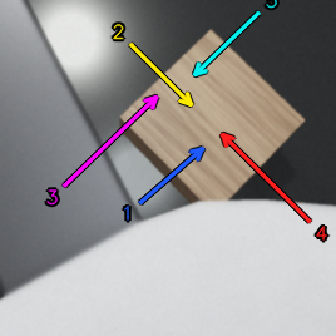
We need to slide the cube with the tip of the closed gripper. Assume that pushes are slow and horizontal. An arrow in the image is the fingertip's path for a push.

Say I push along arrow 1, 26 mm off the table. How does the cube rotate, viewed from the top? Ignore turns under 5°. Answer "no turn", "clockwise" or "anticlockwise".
anticlockwise
